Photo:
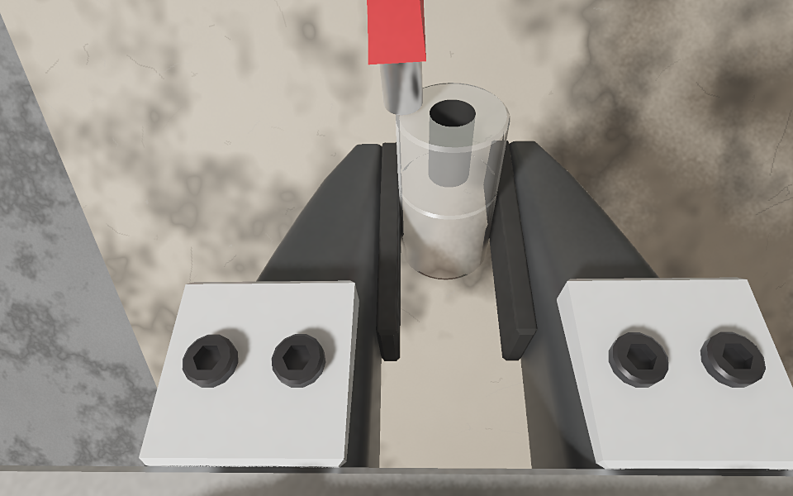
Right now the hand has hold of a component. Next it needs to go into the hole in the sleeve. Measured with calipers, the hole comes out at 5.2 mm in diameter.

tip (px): (403, 103)
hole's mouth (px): (452, 112)
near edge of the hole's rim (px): (453, 127)
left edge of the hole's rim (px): (429, 112)
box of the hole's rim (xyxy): [429, 99, 475, 126]
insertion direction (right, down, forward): [0.04, 0.63, 0.78]
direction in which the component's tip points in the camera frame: [0.07, 0.61, 0.79]
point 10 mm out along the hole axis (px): (458, 23)
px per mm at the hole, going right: 9.0
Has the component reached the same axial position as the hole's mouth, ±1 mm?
yes
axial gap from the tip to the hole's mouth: 0 mm
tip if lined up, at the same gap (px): (452, 111)
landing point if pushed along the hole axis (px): (403, 105)
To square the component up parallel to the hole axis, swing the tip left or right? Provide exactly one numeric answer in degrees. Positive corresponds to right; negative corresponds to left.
-1.9
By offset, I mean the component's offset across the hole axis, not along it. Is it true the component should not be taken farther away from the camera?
Yes
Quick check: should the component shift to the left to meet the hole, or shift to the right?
It should shift to the right.
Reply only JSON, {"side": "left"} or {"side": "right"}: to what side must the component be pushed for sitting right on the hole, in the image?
{"side": "right"}
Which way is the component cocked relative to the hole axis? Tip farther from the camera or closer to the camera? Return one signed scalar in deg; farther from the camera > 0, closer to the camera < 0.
1.3
